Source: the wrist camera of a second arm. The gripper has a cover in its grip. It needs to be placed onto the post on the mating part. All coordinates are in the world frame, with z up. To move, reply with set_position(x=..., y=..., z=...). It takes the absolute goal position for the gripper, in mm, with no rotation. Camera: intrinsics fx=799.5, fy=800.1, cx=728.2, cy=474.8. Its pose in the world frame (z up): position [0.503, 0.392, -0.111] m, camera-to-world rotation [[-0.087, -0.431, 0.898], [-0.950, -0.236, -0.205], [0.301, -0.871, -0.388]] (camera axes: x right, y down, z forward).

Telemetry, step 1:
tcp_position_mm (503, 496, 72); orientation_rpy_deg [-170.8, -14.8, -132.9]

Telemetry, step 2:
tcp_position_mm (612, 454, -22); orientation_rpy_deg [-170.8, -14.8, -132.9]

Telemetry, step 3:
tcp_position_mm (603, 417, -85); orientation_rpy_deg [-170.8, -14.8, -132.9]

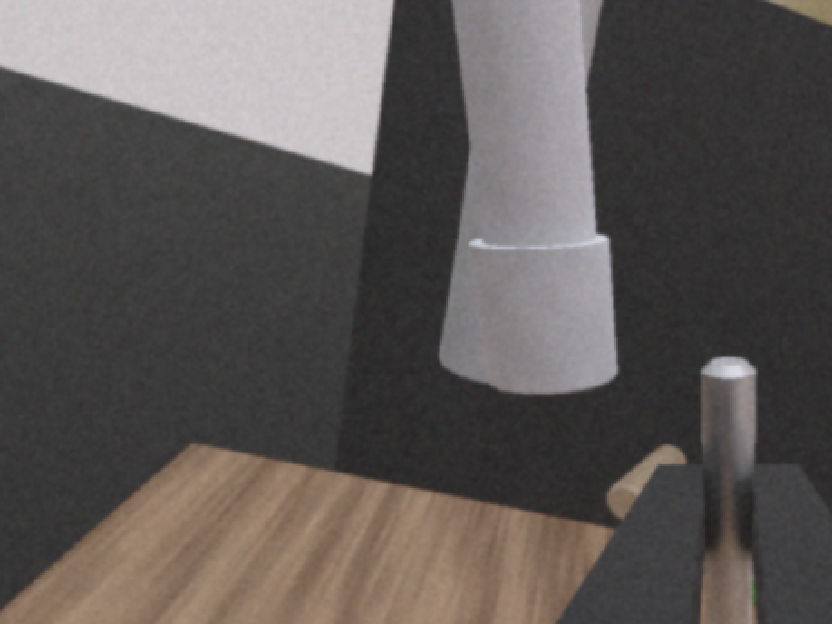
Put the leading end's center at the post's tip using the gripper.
set_position(x=609, y=395, z=-79)
